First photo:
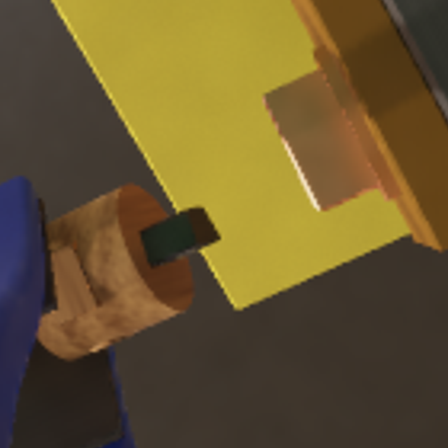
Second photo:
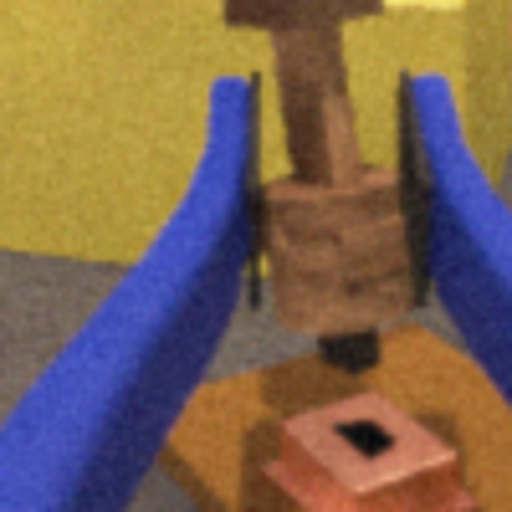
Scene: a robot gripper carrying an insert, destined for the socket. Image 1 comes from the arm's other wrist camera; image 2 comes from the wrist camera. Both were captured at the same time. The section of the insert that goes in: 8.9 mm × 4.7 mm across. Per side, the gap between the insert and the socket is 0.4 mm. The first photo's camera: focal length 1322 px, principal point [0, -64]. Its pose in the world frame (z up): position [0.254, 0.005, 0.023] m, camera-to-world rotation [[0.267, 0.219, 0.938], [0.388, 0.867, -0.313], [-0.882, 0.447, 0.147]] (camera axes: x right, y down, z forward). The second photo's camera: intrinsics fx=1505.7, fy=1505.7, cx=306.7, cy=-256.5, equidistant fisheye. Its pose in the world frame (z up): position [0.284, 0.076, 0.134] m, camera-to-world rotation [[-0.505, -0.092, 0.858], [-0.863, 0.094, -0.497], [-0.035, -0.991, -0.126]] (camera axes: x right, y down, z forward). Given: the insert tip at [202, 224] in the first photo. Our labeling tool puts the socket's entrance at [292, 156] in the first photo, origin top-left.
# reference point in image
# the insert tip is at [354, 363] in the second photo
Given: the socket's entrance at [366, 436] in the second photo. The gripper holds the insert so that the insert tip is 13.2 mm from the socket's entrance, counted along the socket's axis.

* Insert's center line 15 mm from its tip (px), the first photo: [100, 272]
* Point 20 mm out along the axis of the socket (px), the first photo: [145, 225]
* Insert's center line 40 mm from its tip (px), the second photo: [305, 36]
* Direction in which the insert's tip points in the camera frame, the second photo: [0.15, 0.99, -0.08]
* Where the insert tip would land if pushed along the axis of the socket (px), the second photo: [357, 453]
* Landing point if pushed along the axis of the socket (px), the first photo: [302, 178]
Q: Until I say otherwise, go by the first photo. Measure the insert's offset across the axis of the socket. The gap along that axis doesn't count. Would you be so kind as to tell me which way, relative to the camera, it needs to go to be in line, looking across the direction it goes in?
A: Away from the camera
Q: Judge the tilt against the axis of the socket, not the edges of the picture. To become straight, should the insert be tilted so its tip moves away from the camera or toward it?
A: It should be tilted so its tip moves away from the camera.
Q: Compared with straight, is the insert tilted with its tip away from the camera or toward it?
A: It's tilted with its tip toward the camera.
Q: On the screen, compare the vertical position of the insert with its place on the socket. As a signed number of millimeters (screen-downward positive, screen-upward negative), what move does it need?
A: -3 mm
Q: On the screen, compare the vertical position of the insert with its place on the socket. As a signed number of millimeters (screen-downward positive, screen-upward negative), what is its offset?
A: +3 mm
